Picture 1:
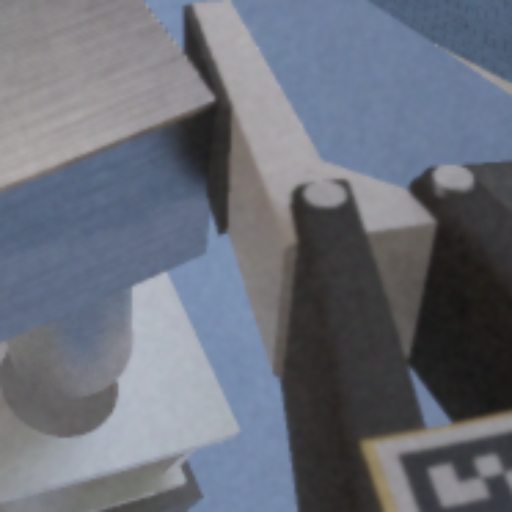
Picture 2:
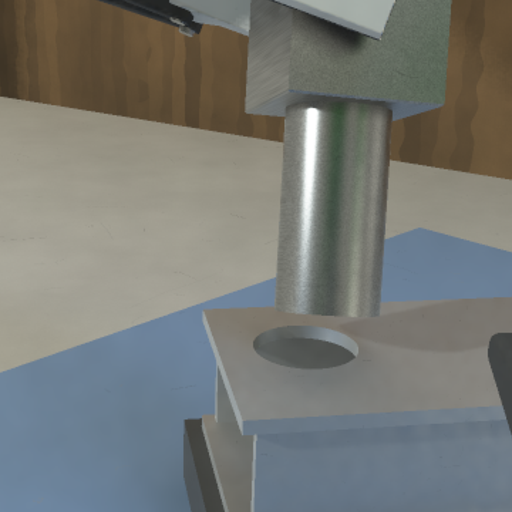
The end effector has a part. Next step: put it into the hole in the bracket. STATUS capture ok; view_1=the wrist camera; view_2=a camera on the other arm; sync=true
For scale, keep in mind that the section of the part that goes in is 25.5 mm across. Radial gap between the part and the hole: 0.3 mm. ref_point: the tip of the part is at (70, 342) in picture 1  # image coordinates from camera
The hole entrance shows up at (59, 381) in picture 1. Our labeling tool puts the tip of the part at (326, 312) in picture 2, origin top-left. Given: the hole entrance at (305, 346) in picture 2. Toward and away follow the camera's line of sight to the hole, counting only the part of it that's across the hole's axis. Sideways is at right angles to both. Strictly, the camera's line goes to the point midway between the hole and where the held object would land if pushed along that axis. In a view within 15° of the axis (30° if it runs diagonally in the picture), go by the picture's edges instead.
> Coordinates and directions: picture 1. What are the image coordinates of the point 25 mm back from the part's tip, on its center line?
(63, 283)
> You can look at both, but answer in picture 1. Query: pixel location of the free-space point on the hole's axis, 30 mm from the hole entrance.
(102, 314)
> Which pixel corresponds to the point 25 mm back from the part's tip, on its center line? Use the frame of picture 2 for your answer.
(332, 208)
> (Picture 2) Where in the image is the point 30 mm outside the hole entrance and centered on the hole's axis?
(312, 229)
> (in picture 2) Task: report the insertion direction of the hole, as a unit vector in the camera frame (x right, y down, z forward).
[-0.02, 0.92, 0.38]
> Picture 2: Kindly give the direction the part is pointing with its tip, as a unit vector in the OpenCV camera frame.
[-0.05, 1.00, 0.06]
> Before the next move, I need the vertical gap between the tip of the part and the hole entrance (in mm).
9.4
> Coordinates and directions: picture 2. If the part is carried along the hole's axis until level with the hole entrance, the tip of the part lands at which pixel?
(324, 347)
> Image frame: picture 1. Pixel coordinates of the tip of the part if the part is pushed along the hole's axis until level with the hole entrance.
(58, 362)
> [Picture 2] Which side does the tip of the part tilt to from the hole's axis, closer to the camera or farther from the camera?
closer
